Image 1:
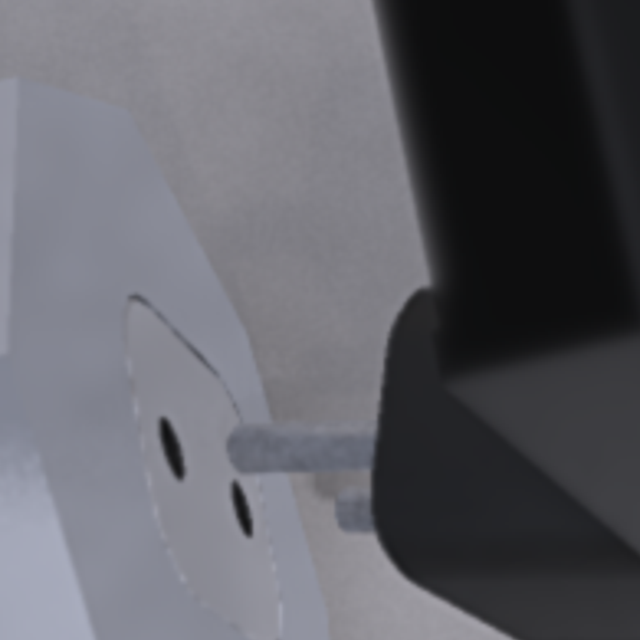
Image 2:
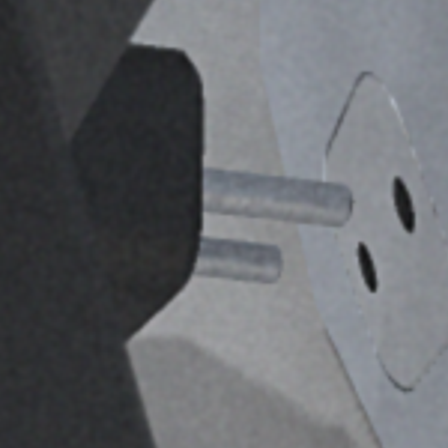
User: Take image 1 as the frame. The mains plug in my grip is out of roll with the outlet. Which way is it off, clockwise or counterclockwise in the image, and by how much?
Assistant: Clockwise, by 2°.

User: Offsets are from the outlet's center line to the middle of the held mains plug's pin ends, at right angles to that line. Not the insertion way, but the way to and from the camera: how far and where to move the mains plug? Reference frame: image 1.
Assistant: 1 mm farther from the camera

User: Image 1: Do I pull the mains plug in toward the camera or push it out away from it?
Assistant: Push it out away from the camera, 1 mm.

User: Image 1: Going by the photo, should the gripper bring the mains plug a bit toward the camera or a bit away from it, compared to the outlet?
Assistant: A bit away from the camera, 1 mm.

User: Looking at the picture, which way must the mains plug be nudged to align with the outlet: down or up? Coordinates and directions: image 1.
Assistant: Up

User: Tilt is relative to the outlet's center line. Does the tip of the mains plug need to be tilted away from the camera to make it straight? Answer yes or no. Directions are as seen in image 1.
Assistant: no

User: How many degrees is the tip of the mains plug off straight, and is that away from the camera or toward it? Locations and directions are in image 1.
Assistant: 18°, away from the camera

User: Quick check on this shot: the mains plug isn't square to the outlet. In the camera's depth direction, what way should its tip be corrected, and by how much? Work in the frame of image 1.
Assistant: Toward the camera, 18°

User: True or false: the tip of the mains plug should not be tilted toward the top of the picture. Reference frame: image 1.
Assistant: True
